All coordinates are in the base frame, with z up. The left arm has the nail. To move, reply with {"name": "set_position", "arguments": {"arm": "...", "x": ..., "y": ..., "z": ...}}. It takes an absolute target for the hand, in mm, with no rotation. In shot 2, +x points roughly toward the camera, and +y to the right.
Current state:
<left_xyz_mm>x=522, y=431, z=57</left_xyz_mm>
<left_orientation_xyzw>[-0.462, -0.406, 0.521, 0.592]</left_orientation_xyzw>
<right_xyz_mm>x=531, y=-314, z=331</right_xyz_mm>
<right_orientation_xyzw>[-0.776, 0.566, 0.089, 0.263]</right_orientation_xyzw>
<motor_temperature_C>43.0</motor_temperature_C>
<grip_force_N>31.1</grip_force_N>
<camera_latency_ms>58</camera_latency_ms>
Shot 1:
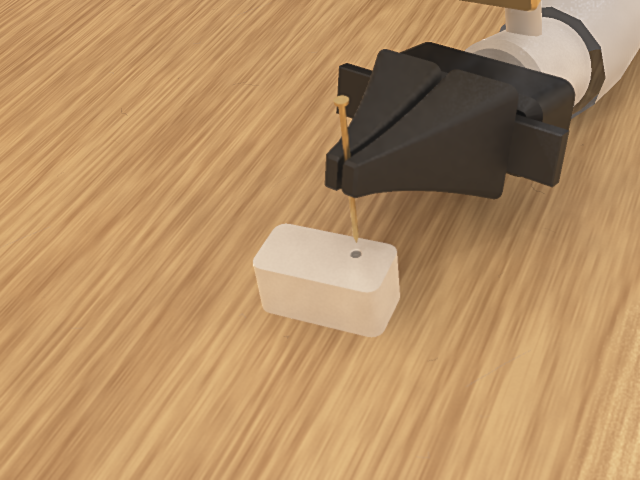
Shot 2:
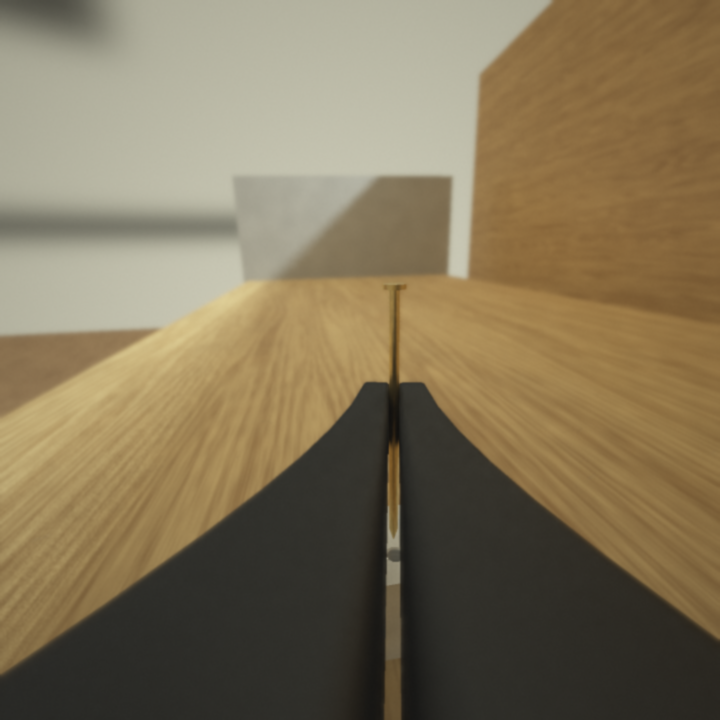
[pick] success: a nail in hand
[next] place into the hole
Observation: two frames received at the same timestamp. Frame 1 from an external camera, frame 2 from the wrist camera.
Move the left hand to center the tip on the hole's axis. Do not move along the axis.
{"name": "set_position", "arguments": {"arm": "left", "x": 522, "y": 431, "z": 57}}
